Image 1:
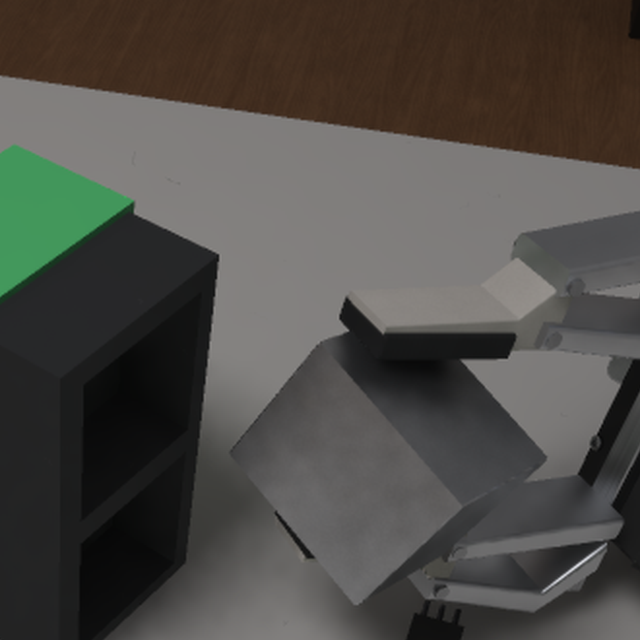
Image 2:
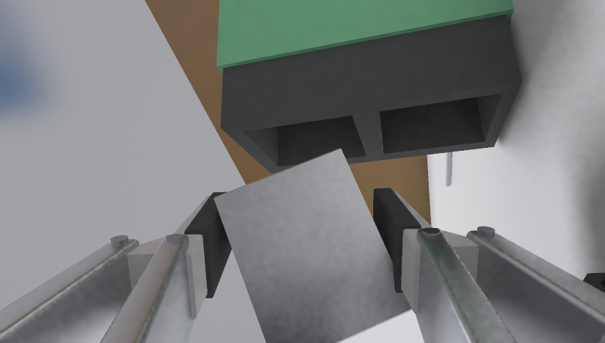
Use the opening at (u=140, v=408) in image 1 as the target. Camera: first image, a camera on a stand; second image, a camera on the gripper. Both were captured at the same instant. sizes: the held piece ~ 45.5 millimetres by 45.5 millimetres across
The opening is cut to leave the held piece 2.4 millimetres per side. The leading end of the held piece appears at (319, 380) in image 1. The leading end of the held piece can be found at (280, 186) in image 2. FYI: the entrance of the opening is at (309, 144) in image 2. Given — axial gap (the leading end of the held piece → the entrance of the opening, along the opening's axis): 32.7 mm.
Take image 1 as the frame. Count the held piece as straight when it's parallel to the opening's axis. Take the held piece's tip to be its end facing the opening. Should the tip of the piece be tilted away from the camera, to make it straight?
Yes
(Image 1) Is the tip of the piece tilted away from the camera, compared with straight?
No
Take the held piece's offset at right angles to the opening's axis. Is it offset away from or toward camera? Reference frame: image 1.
Away
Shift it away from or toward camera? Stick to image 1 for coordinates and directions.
Toward
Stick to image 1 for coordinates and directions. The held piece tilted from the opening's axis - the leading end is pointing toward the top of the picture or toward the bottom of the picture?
Up
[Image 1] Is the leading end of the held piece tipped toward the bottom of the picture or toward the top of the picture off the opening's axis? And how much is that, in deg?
Up, 21°
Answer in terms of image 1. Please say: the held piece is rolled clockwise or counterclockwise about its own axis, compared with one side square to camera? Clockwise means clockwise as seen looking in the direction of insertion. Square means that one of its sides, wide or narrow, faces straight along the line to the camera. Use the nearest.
Counterclockwise
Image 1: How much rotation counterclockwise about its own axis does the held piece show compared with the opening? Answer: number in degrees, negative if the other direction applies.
-15
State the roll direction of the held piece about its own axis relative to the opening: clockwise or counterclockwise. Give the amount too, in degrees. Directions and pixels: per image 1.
Clockwise, 15°
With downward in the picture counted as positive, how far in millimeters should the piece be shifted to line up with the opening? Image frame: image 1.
+29.6 mm
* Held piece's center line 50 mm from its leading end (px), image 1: (436, 515)
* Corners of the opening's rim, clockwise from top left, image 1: (83, 384), (202, 291), (188, 429), (80, 521)
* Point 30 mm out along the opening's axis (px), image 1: (227, 457)
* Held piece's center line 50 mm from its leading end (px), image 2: (331, 311)
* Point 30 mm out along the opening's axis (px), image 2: (311, 202)
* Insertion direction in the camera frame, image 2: [-0.03, -0.94, 0.33]
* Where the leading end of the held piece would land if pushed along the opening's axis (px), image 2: (279, 110)
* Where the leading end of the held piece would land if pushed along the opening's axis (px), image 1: (224, 332)
